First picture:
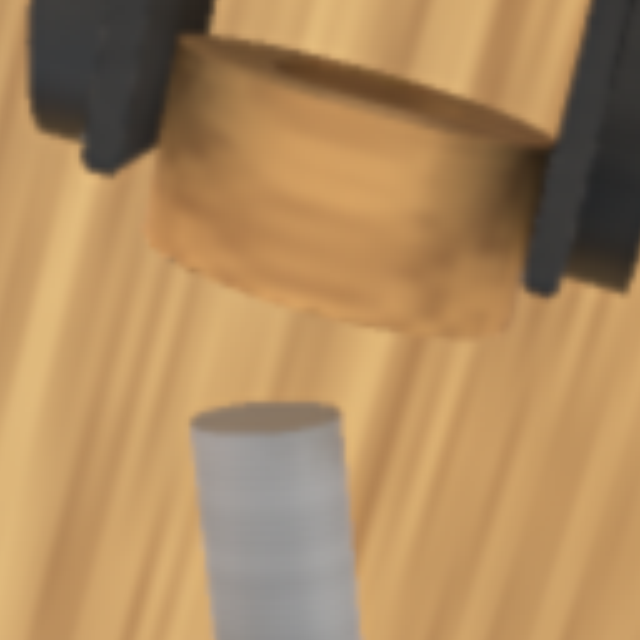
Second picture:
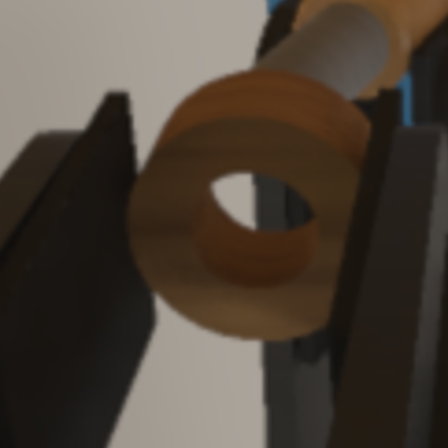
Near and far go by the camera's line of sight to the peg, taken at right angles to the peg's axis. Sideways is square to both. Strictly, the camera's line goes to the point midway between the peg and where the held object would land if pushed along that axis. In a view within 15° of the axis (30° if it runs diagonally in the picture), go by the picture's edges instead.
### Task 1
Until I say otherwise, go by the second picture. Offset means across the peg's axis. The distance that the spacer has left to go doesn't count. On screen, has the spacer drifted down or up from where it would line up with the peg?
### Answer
Down
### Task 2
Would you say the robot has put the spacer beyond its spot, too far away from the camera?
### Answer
No
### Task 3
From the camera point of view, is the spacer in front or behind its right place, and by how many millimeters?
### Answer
In front, 1.9 mm
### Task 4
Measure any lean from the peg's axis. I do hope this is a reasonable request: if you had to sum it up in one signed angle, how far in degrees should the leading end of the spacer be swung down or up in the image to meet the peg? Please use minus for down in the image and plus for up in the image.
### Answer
-12°
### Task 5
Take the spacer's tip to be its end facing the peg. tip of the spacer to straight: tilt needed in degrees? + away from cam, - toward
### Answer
-13°
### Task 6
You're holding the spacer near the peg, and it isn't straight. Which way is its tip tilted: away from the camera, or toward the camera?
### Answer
away
